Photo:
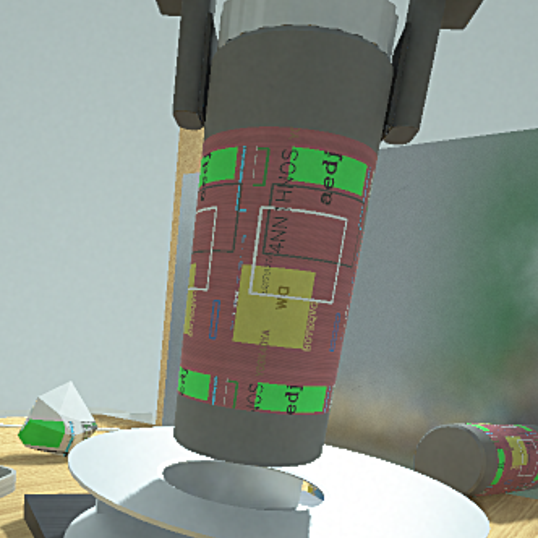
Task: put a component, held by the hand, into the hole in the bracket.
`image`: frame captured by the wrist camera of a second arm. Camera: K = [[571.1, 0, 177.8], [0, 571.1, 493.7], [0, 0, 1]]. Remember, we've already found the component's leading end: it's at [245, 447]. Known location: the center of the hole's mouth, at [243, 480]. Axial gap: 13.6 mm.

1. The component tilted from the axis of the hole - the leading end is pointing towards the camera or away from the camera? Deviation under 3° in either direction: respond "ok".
ok

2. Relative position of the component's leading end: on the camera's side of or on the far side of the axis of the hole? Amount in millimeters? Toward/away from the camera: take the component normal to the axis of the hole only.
Can't tell exactly from this view: somewhere between 11 mm to the camera's side and 0 mm. I'd look again from closer, or from another side.

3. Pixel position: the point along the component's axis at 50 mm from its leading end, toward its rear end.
[265, 315]

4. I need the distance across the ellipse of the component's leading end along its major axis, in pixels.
139 px

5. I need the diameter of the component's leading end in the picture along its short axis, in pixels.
30 px

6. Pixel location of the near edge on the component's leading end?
[243, 464]

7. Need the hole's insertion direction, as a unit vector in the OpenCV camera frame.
[-0.12, 0.94, 0.31]

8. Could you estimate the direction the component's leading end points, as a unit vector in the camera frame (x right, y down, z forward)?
[-0.10, 0.95, 0.31]

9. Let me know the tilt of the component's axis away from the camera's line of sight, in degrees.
78°

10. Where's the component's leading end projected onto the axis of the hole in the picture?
[248, 447]

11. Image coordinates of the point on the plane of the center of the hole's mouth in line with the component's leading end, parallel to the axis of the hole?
[240, 480]

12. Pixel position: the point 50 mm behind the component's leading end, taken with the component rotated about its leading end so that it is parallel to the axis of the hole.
[267, 315]
